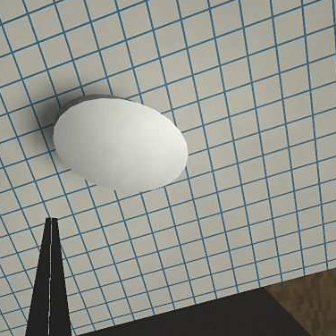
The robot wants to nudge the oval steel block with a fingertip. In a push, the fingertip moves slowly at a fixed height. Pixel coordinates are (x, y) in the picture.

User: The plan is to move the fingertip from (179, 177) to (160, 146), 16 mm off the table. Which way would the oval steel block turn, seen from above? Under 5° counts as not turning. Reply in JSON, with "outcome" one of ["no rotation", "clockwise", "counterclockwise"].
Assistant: {"outcome": "counterclockwise"}

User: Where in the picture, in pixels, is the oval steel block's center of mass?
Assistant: (115, 140)
